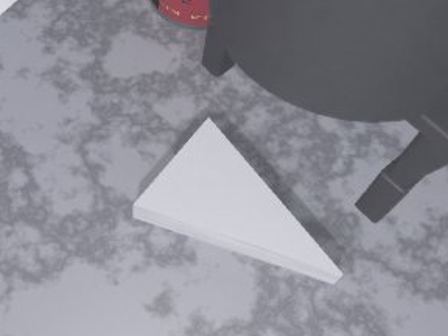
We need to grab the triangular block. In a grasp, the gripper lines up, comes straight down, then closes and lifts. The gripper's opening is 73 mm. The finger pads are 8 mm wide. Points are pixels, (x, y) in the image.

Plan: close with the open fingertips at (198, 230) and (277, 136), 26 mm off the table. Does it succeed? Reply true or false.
false
